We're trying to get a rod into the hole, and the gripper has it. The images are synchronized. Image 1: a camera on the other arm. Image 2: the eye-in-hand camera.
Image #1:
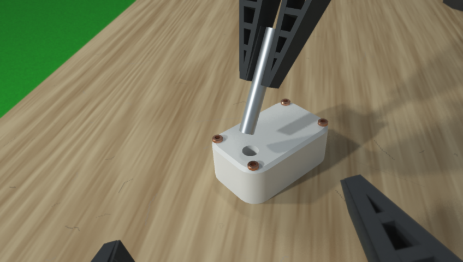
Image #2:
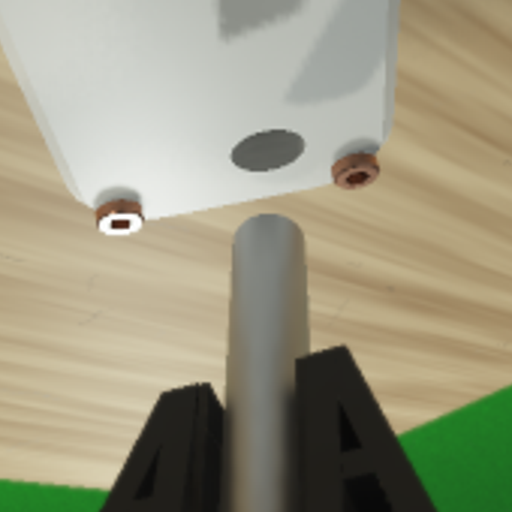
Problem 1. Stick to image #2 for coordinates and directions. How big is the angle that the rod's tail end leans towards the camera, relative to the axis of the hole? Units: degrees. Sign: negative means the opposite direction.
29
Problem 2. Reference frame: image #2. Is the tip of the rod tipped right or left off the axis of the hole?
right
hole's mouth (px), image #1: (250, 150)
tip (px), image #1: (246, 132)
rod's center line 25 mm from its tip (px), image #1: (258, 87)
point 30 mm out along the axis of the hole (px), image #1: (249, 105)
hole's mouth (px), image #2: (268, 151)
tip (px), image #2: (269, 243)
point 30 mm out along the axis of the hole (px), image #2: (317, 379)
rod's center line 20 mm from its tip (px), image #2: (268, 355)
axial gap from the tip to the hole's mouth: 12.2 mm
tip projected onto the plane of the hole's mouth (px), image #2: (251, 157)
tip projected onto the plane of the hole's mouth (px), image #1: (247, 149)
